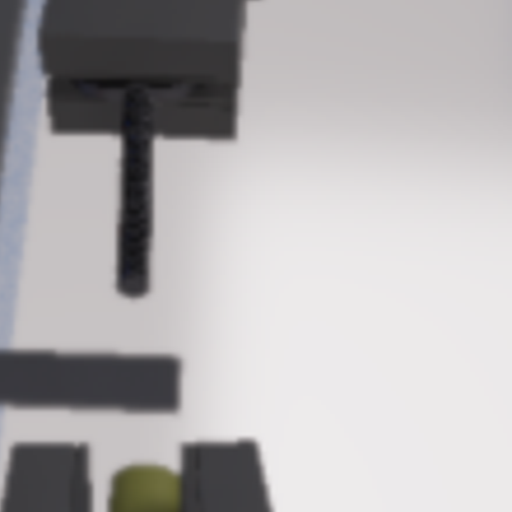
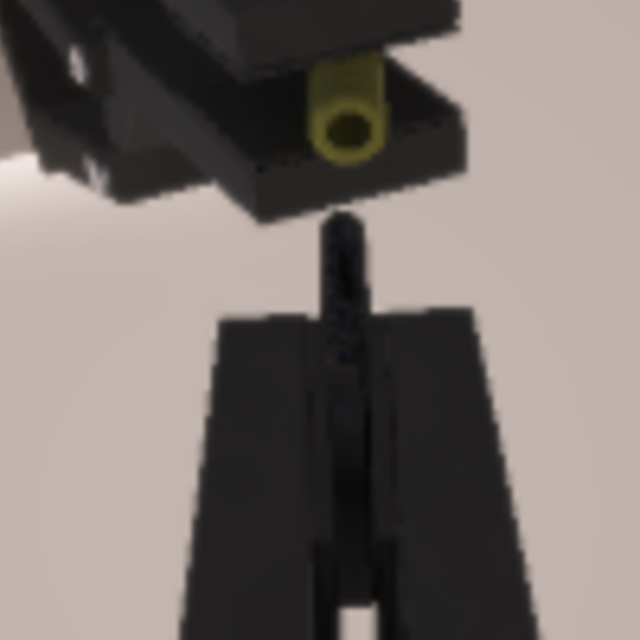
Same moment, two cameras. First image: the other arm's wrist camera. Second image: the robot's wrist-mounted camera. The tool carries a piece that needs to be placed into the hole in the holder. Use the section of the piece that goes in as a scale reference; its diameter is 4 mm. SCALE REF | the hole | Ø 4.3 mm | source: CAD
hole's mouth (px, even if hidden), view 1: [147, 479]
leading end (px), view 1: [133, 289]
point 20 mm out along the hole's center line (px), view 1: [159, 313]
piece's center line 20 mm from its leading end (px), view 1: [137, 151]
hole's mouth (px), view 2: [349, 131]
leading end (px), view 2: [342, 229]
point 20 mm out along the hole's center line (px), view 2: [355, 243]
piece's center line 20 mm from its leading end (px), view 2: [348, 361]
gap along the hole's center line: 22 mm
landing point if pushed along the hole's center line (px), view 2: [336, 105]
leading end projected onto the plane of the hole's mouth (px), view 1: [117, 473]
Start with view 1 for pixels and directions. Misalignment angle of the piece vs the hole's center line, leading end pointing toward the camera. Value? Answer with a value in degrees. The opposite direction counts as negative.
0
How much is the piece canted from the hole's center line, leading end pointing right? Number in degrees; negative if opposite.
2
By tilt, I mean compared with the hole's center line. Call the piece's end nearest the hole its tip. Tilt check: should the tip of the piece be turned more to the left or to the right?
left
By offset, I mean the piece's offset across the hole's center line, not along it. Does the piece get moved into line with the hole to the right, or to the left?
right
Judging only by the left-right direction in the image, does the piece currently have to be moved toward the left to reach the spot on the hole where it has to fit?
No
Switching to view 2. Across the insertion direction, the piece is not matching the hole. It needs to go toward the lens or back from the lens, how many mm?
Back from the lens, 3 mm.
